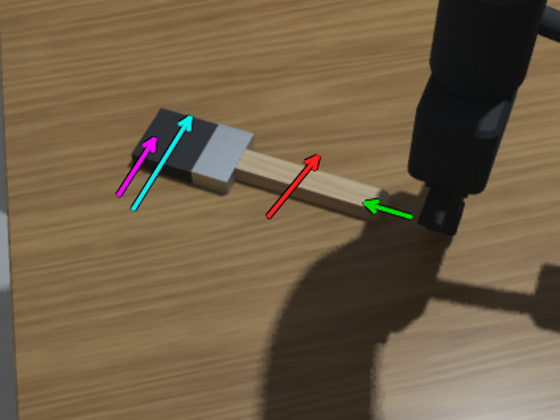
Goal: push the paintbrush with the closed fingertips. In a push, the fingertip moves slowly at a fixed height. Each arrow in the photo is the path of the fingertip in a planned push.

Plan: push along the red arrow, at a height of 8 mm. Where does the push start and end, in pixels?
From [268, 216] to [317, 157]

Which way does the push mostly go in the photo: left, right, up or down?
up

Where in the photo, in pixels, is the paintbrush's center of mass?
[240, 163]

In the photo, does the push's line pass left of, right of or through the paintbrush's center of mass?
Right of it

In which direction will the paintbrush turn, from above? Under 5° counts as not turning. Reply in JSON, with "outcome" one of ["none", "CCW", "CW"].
{"outcome": "CCW"}
